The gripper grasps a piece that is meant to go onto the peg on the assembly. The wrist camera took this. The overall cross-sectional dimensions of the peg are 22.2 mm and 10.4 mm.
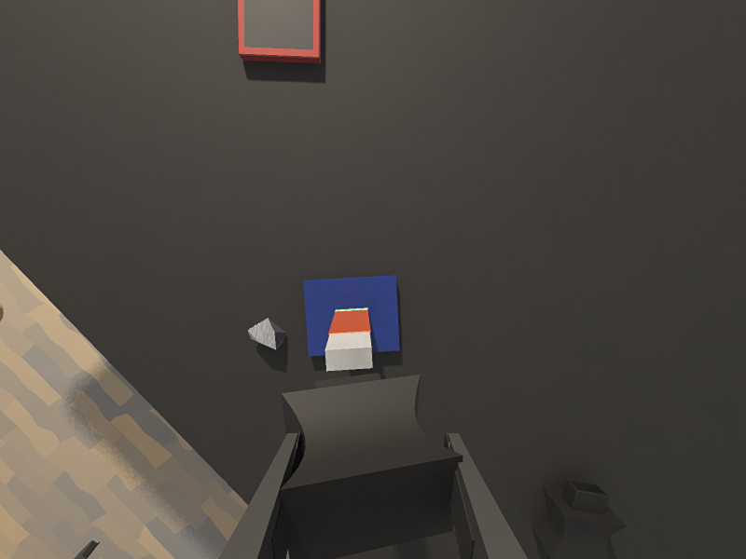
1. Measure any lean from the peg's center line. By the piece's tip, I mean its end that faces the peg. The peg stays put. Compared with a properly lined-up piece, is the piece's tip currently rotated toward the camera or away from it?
The tip is rotated 16° toward the camera.
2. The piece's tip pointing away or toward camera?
toward
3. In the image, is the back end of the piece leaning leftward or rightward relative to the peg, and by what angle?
Rightward, 11°
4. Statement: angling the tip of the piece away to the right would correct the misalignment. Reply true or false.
true
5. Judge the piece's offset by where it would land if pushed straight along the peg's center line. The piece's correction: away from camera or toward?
Toward the camera.
